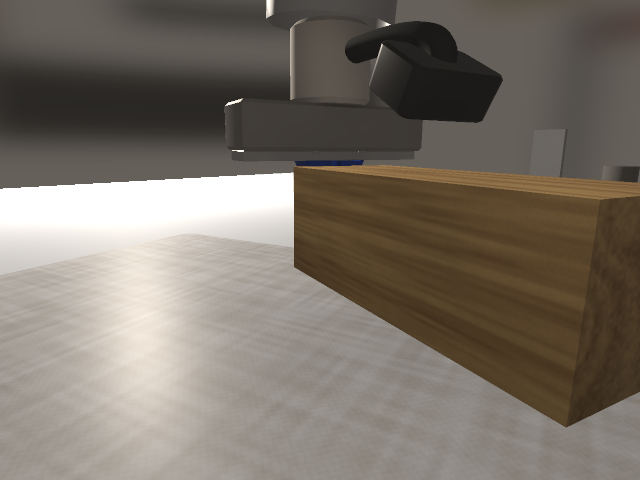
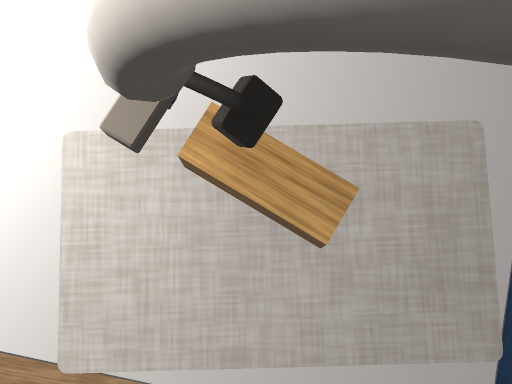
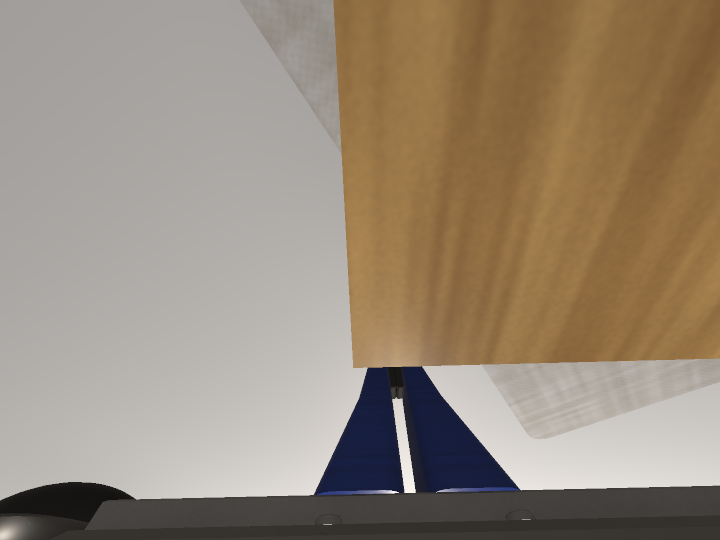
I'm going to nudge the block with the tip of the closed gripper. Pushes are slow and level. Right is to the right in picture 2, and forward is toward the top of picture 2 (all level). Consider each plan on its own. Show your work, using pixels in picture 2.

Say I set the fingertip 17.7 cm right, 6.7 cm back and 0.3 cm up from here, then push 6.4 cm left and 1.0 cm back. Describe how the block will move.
Center of mass: [267, 177]
Path: [354, 170] to [286, 180]
Looking along the push, its line passes 0.2 cm left of the center of mass.
The fingertip meets that side 50° from head-on, so it slides along it, and the force ends up left of the center of mass.
That turns it clockwise.
Answer: It slides, and turns clockwise by about 20° (seen from above).

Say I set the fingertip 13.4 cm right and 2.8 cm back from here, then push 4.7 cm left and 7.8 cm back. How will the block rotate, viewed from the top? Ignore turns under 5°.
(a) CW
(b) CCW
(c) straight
Center of mass: [267, 177]
Path: [308, 130] to [259, 210]
Looking along the push, its line passes 0.9 cm left of the center of mass.
Pushing on the left turns it clockwise.
Answer: a

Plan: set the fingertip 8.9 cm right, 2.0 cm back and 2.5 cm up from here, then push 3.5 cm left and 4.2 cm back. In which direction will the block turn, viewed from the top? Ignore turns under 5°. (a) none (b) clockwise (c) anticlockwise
Center of mass: [267, 177]
Path: [262, 115] to [223, 160]
Looking along the push, its line passes 4.1 cm right of the center of mass.
Pushing on the right turns it counterclockwise.
Answer: c

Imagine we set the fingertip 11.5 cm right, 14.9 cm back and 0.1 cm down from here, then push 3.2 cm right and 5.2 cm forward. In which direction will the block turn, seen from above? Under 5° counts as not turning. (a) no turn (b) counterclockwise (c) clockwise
Center of mass: [267, 177]
Path: [289, 256] to [322, 200]
Looking along the push, its line passes 5.5 cm right of the center of mass.
Pushing on the right turns it counterclockwise.
Answer: b

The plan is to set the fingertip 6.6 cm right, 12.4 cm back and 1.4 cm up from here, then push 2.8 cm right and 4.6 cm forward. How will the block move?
Center of mass: [267, 177]
Path: [236, 228] to [266, 179]
The line of the push goes through the center of mass.
That leaves almost no lever to turn it.
Answer: It slides along with almost no turn.

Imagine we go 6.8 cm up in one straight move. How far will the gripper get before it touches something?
Path of the gripper's tip: [170, 103] to [159, 79]
Height above the table: 0.6 cm to 7.5 cm
Nothing is in the way.
Answer: All the way

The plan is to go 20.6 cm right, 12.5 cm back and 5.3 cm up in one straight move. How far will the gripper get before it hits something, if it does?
Path of the gripper's tip: [170, 103] to [398, 225]
Height above the table: 0.6 cm to 5.9 cm
After 3.6 cm, a finger hits the block at [202, 117].
Answer: About 3.6 cm

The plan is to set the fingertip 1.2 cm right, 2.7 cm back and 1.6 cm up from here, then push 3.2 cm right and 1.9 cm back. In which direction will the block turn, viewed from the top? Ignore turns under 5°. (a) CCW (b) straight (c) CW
Center of mass: [267, 177]
Path: [179, 125] to [213, 145]
The line of the push goes through the center of mass.
That leaves almost no lever to turn it.
Answer: b
